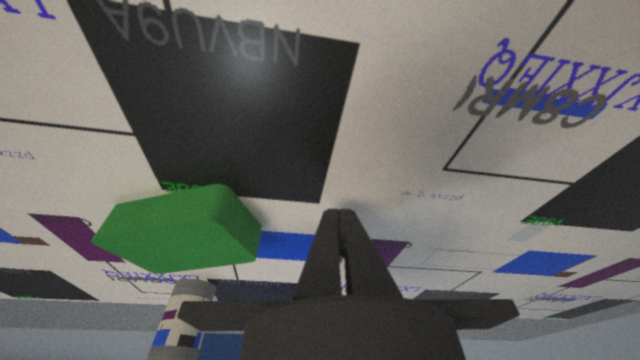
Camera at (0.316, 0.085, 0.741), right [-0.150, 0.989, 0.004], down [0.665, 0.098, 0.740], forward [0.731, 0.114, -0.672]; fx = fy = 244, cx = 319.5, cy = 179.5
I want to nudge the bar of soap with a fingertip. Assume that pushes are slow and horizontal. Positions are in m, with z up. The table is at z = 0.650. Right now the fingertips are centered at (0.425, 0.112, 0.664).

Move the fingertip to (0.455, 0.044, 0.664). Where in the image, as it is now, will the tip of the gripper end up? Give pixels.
(219, 231)

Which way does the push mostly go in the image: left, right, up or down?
left

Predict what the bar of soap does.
It slides along with almost no turn.

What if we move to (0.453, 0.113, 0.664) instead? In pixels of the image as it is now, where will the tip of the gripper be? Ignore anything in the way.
(330, 237)
